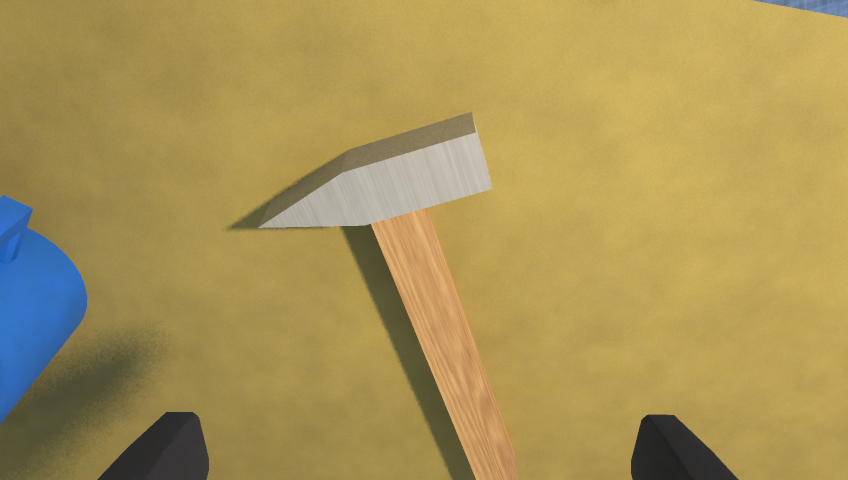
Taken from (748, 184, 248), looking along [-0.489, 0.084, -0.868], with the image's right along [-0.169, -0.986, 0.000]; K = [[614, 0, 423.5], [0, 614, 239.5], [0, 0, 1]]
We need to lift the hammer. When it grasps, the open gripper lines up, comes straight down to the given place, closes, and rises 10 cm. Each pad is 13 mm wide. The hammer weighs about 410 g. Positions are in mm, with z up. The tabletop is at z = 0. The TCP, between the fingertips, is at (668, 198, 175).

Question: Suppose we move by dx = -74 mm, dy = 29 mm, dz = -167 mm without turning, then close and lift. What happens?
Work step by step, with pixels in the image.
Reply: Open fingertips: (309, 279) and (465, 280)
Their height above the table: 8 mm
Way in: clear.
The fingers overlap it by 10 mm from their tips.
Width at the pads: 23 mm
Once gripped, the pads press on it head-on.
Weight: about 410 g
Center of mass: (399, 200), 44 mm horizontally from the middle of where it's gripped
The pads can hold that.
Answer: It's held firmly, and lifts cleanly.

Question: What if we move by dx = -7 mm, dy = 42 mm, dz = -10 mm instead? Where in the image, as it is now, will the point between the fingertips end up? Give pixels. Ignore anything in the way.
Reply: (214, 448)

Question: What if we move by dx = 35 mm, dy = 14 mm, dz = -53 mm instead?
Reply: (330, 147)

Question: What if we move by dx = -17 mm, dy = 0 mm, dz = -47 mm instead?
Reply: (433, 338)

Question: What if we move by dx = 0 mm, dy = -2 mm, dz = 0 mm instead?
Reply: (434, 437)
